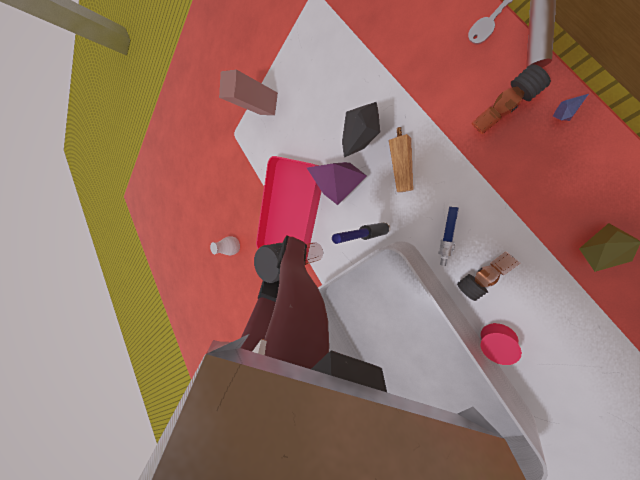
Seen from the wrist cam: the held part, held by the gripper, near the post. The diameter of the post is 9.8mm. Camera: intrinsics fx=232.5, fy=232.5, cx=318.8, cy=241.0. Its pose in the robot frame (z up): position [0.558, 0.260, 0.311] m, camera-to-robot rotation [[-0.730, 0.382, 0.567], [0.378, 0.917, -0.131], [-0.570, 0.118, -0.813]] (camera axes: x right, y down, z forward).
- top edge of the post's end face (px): [334, 233]
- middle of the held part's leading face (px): [315, 251]
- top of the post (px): [336, 238]

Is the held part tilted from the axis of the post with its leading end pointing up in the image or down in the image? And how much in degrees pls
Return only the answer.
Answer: down, 0.2°
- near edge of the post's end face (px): [340, 237]

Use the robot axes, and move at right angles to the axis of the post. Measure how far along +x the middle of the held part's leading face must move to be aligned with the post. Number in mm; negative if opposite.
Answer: -11.4

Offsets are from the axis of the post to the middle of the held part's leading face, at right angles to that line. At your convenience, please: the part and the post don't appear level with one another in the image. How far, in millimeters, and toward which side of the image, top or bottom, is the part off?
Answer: Toward the bottom, 7.0 mm

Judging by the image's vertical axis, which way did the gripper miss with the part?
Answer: Down
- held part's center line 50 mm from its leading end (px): [273, 262]
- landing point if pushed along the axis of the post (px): [328, 248]

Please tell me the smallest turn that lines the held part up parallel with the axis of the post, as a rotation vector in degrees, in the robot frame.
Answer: [0, 0, 0]

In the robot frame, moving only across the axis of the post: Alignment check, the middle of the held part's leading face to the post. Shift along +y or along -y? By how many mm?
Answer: -y, 4.9 mm
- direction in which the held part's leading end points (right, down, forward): [0.57, -0.11, 0.82]

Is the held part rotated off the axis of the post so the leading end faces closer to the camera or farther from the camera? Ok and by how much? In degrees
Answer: farther, 0.3°
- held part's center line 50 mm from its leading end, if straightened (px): [273, 262]

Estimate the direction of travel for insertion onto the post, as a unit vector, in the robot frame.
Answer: [0.00, 0.00, -1.00]

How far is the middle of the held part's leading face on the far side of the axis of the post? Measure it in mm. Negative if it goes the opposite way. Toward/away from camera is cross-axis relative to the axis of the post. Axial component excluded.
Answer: +10.3

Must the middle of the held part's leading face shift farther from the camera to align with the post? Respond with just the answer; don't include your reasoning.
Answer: no
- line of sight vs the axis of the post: 31.4°

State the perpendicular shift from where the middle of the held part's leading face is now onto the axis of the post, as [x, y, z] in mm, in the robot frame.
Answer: [-11.4, -4.9, 0.0]
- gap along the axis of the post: 21.2 mm
